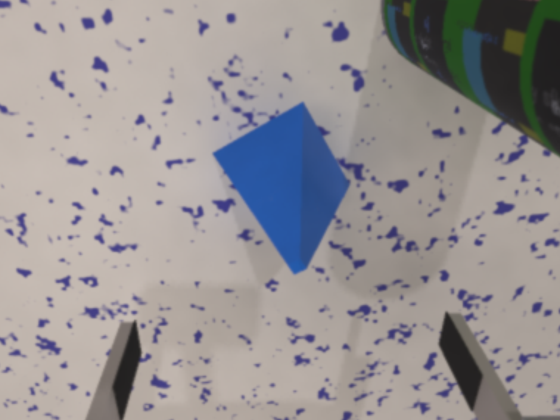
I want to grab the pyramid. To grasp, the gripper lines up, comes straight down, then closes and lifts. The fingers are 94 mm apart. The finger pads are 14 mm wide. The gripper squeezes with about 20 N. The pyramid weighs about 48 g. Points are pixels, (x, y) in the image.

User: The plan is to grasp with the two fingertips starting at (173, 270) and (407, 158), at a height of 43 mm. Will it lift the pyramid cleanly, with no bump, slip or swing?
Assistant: Yes
